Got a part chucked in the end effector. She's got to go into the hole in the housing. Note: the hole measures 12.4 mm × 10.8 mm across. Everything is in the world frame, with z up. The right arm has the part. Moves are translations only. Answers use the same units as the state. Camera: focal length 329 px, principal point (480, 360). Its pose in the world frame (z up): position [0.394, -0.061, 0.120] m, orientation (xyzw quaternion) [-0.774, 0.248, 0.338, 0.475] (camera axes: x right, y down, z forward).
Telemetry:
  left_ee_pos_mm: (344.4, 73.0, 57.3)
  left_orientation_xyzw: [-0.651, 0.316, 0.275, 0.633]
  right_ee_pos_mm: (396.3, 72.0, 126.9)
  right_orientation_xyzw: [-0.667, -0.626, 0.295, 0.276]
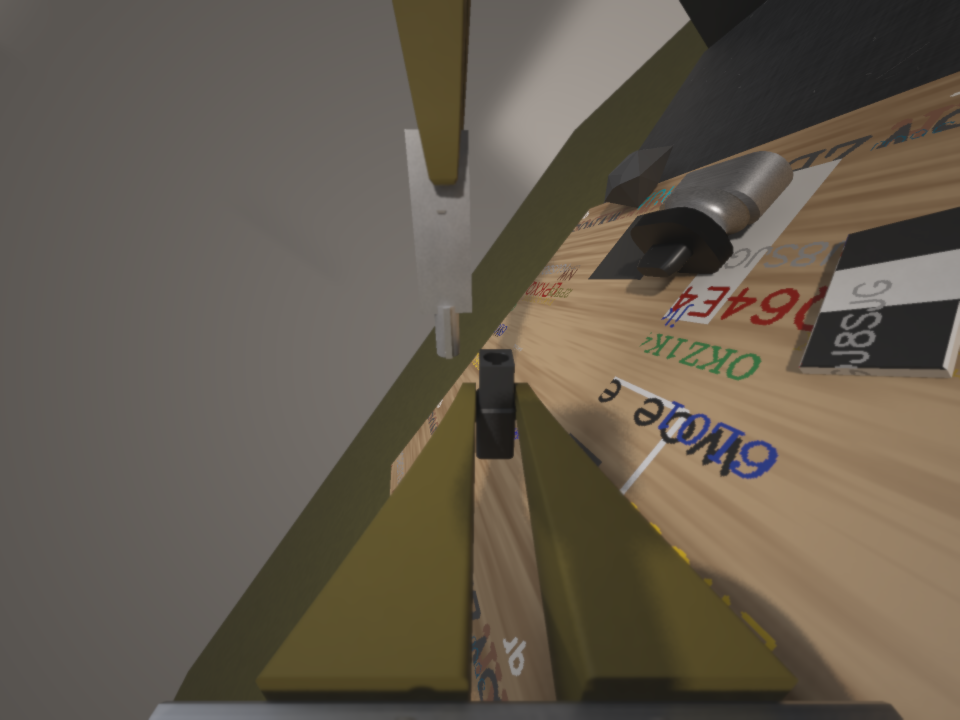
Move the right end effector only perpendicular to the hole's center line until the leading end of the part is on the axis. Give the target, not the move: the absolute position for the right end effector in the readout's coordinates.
(409.6, 66.9, 111.4)
